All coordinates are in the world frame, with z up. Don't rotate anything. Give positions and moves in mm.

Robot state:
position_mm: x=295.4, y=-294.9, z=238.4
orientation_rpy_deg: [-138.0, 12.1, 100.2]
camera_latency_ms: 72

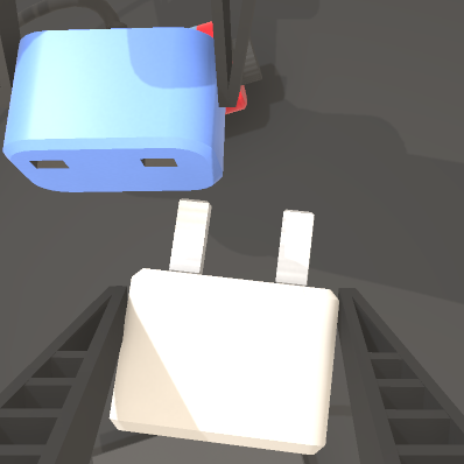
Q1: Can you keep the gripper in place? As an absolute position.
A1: x=295.4, y=-294.9, z=238.4
